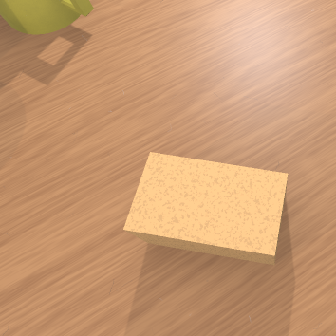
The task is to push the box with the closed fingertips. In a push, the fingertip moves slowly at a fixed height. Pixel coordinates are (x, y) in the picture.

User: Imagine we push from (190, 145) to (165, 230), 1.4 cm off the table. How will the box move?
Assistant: It slides, and turns counterclockwise by about 45° (seen from above).
